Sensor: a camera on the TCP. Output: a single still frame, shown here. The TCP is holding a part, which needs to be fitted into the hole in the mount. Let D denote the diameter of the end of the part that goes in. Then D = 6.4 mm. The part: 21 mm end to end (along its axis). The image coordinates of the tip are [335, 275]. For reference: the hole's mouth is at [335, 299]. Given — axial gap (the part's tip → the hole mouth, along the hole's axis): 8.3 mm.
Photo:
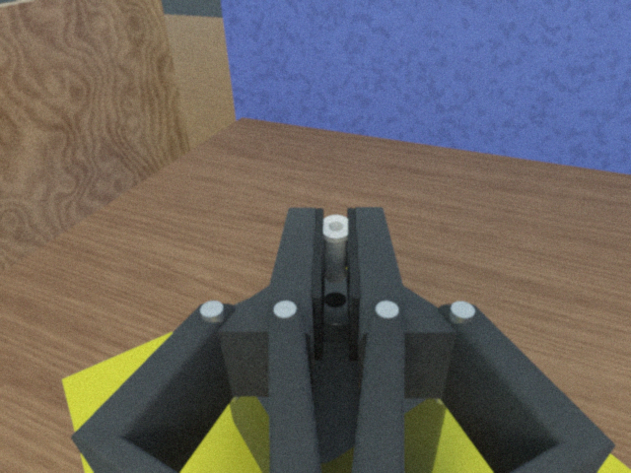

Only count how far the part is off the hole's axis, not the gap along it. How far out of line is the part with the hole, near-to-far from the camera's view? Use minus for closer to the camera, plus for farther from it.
+2 mm

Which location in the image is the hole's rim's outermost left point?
[323, 299]

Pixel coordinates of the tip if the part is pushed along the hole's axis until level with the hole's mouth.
[335, 295]

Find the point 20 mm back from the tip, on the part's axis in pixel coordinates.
[335, 228]

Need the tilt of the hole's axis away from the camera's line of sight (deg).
47°

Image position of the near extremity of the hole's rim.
[335, 307]

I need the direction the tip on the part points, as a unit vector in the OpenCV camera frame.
[0.02, 0.69, 0.73]

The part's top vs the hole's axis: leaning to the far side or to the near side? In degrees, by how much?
near side, 12°

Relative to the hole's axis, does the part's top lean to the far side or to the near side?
near side
